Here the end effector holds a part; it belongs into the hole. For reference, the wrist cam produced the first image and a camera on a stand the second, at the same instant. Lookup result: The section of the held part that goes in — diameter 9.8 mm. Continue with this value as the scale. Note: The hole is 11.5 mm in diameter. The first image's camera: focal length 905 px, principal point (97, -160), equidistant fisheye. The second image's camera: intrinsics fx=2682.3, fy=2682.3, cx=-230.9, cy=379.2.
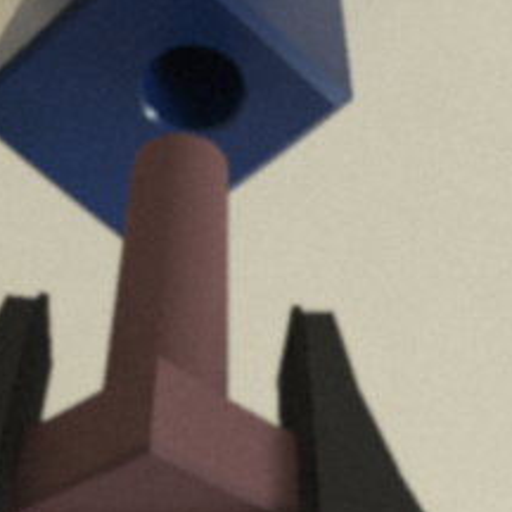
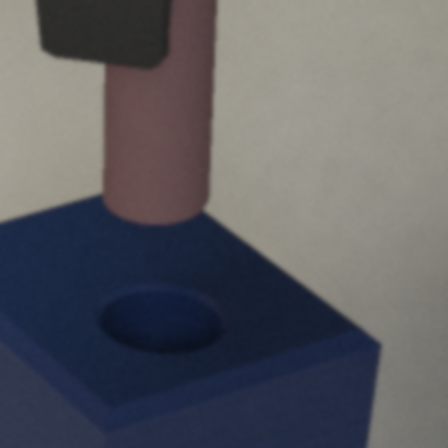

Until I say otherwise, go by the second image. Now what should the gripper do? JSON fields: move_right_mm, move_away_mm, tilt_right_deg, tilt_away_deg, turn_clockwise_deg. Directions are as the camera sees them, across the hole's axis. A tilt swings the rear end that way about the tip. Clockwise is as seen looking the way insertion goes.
{"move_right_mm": 1.5, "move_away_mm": -0.2, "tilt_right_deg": 3, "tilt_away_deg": 4, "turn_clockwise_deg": 0}
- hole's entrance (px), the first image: (192, 91)
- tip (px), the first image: (179, 171)
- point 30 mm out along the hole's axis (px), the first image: (156, 274)
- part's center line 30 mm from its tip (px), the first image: (163, 411)
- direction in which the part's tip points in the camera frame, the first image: [0.11, -0.32, 0.94]
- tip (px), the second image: (155, 194)
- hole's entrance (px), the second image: (161, 317)
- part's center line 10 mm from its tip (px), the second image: (158, 100)
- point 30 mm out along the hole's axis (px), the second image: (186, 30)
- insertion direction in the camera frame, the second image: [0.01, 0.83, 0.55]
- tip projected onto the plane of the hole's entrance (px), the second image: (145, 315)
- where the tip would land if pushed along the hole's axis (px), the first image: (192, 102)
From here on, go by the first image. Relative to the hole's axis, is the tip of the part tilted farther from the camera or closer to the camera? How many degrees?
closer, 1°
